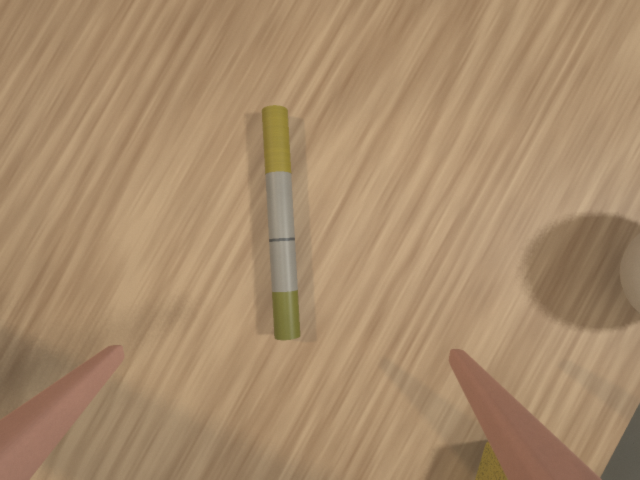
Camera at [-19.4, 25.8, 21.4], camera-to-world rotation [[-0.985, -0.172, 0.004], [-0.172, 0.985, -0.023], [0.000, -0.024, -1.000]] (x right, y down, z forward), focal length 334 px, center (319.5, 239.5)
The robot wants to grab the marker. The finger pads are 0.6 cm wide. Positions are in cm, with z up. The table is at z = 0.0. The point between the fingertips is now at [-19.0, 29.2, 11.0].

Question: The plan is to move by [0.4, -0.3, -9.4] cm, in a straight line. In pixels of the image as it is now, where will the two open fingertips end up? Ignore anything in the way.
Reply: [211, 296] and [381, 298]

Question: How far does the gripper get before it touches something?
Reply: All the way
